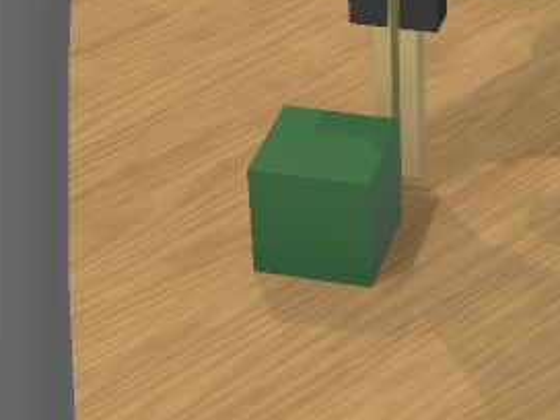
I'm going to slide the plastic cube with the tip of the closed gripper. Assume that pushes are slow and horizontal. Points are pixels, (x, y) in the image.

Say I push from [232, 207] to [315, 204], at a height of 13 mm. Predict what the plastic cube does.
It slides, and turns clockwise by about 15° (seen from above).
